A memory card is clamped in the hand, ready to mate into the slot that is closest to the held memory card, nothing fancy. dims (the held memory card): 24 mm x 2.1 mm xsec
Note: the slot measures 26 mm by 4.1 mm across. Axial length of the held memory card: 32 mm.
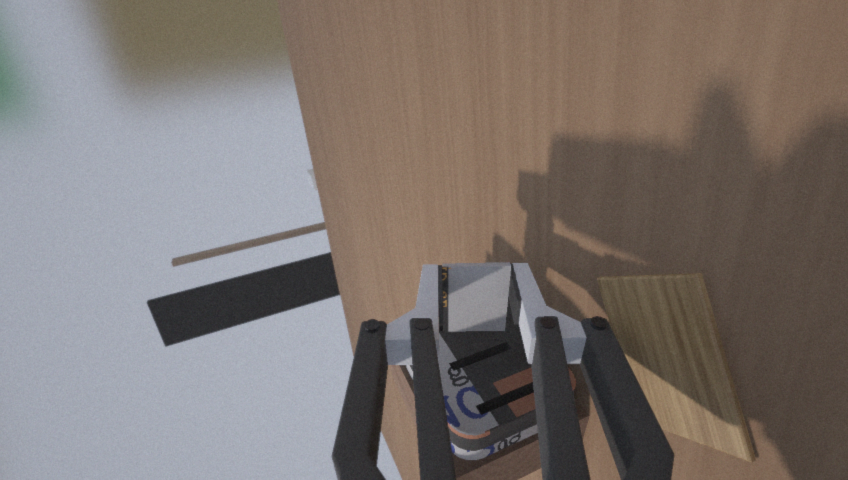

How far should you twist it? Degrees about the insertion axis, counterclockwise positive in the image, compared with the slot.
+25
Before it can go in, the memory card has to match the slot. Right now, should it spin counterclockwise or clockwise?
counterclockwise
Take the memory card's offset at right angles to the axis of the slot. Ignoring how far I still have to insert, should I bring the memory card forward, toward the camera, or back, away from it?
I should bring it forward.
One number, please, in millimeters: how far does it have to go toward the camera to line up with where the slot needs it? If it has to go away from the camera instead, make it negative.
+6 mm
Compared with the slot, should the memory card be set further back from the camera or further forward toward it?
Further forward
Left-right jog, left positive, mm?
-3 mm
